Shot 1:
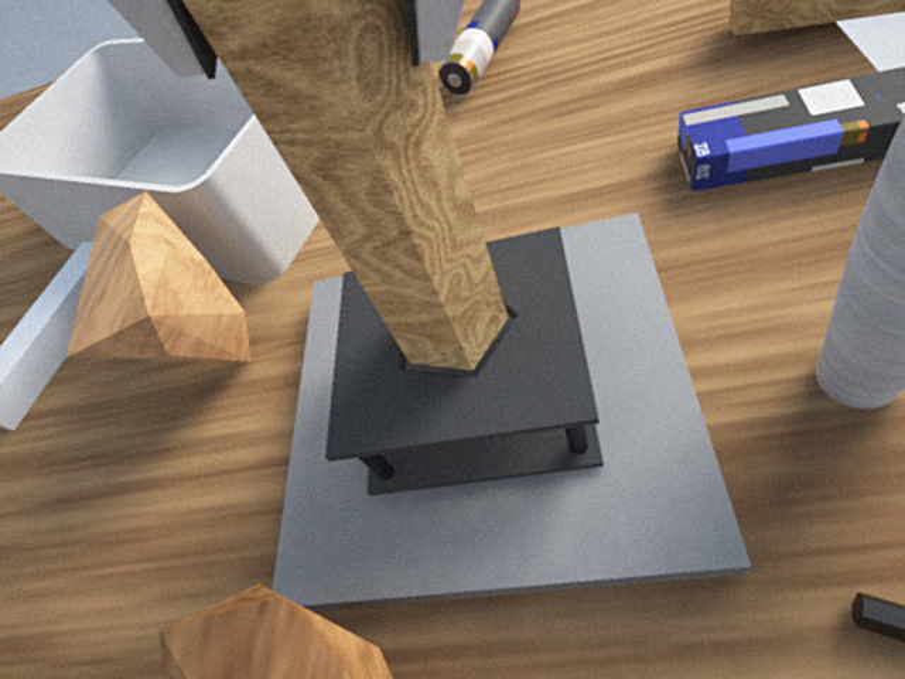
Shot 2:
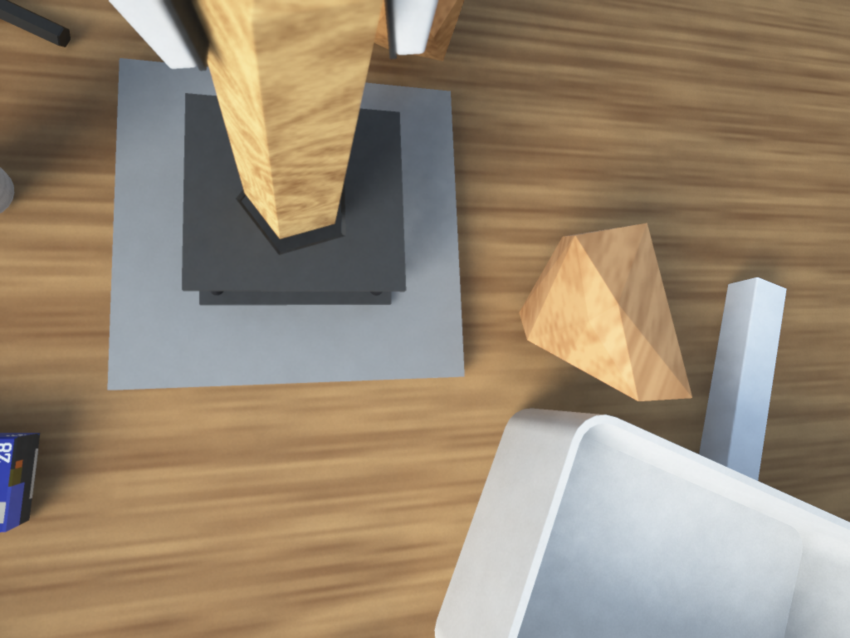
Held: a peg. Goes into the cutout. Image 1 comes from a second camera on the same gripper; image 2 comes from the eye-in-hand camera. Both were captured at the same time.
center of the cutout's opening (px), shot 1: x=451, y=326
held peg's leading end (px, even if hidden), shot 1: x=454, y=330
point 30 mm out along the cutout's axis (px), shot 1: x=416, y=250
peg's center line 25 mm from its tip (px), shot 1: x=426, y=268
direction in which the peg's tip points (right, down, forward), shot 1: [0.26, 0.53, 0.80]
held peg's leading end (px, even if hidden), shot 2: x=295, y=196
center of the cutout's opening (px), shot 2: x=297, y=201
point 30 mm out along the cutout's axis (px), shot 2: x=297, y=159
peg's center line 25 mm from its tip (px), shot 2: x=294, y=162
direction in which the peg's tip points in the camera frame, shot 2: [-0.24, 0.13, 0.96]
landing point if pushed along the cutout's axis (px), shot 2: x=295, y=196
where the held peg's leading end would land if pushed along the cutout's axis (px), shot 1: x=454, y=330
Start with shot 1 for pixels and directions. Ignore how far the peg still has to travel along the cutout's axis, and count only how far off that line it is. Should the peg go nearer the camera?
No
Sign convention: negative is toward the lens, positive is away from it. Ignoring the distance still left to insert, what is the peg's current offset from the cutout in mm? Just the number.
-1.6
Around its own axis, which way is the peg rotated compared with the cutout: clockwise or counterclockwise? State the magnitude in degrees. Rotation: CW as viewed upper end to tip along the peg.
0°
